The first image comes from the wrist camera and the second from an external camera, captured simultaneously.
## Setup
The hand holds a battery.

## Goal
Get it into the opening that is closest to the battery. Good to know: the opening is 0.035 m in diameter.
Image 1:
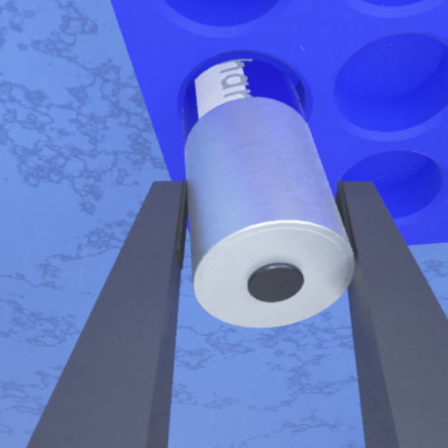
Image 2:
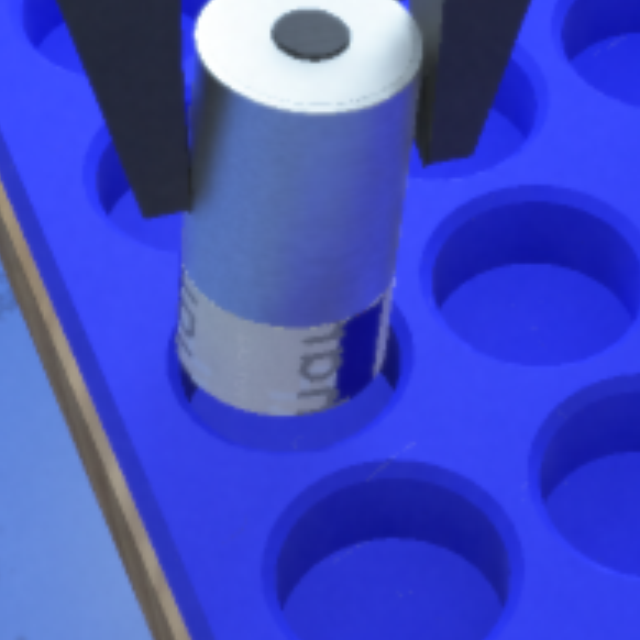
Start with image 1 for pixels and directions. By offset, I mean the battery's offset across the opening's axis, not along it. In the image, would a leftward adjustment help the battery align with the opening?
No
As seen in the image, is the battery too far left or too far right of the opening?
Too far left
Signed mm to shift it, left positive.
-1.3 mm
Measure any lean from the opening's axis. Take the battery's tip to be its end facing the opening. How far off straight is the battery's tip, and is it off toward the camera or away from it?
6°, away from the camera
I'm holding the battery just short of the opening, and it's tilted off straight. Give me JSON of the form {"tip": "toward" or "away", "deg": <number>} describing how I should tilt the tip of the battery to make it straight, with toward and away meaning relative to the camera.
{"tip": "toward", "deg": 6}
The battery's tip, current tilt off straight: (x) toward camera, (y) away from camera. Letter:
y
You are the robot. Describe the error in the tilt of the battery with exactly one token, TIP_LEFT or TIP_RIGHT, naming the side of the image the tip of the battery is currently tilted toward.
TIP_LEFT
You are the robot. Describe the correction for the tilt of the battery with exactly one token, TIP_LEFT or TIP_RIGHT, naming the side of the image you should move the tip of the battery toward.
TIP_RIGHT
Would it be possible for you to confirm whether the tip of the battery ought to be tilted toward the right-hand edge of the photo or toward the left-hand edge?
It ought to be tilted toward the right-hand edge.
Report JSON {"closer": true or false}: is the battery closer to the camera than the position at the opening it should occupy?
{"closer": true}
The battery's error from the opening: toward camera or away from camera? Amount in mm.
Toward camera, 0.9 mm.
